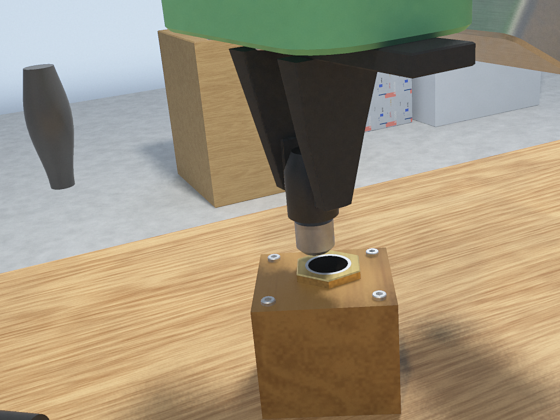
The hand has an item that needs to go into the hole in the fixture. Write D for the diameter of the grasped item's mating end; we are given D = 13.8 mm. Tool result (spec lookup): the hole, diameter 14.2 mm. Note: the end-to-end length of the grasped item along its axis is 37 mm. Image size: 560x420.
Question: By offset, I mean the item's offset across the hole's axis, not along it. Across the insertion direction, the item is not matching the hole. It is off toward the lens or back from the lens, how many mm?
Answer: Back from the lens, 3.8 mm.

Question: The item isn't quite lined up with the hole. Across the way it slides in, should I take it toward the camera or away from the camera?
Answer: toward

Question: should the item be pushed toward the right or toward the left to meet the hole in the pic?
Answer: toward the right

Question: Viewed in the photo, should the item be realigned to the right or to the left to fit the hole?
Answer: Right

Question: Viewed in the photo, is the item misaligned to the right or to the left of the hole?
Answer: Left
